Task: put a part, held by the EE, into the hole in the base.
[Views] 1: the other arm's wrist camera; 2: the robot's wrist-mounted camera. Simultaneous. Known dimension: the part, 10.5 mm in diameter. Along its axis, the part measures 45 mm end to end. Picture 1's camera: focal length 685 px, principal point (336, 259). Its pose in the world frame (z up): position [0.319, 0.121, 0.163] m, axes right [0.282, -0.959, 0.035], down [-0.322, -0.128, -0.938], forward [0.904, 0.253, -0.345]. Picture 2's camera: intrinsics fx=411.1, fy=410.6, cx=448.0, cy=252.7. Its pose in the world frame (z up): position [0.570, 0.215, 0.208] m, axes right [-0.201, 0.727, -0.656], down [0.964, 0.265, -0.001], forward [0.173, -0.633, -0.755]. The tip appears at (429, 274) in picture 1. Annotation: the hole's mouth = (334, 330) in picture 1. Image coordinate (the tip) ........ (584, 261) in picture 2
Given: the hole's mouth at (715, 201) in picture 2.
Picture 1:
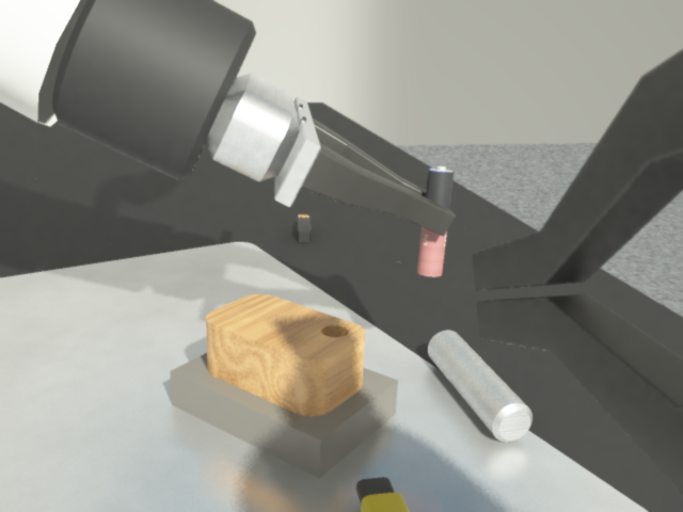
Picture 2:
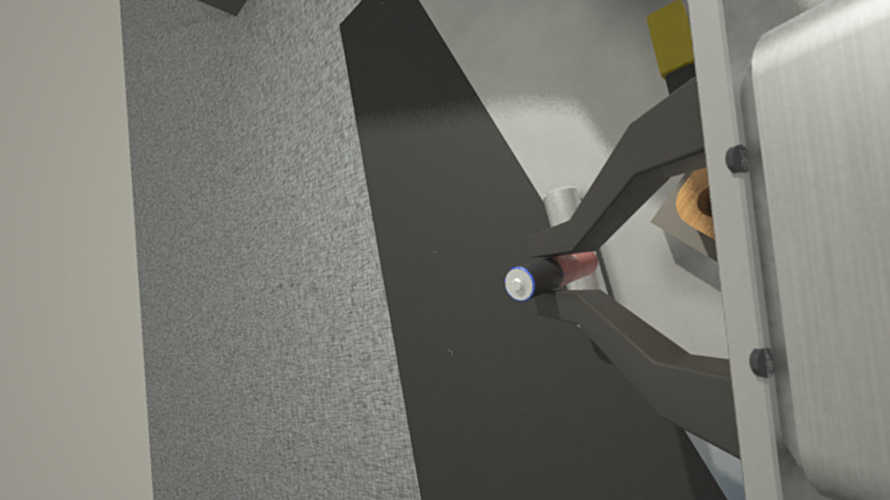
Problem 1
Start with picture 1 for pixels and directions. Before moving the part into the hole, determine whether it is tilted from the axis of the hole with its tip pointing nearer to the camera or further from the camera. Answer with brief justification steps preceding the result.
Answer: If it were straight, the part would be seen about 69° from end-on
It's seen about 78° from end-on
Its tail end leans 78 - 69 = 9° further from the camera, so its tip points nearer to the camera
So: Nearer
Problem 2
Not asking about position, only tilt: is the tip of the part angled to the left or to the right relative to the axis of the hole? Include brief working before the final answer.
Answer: Tip at (429, 274)
30 mm back along its center line: (437, 203)
If it were straight, that would be at (435, 205)
The difference has a component of 2.7 px to the right
At about 2.46 px/mm, that's 2.7 / 2.46 = 1.1 mm
Its tail end leans asin(1.1 / 30) = 2° that way, so its tip points to the left
So: Left
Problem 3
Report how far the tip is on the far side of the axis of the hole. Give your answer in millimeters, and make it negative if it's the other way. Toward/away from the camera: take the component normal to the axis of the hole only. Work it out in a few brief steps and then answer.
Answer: Tip at (429, 274), hole at (334, 330)
Gap along the axis ≈ 17.8 mm
Pushed straight in, it lands at (425, 312)
Its miss has a component of 24.4 px further from the camera
Scale that way ≈ 1.02 px/mm
Offset = 24.4 / 1.02 = 23.9 mm
So: 23.9
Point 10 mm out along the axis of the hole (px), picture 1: (335, 308)
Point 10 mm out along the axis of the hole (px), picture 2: (710, 198)
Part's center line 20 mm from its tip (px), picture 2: (558, 270)
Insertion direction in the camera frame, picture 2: [0.66, 0.00, 0.75]
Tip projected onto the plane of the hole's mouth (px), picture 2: (602, 260)
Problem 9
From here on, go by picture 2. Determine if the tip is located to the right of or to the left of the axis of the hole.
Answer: Left
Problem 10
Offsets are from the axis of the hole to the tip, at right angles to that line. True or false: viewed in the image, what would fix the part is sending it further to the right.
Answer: True
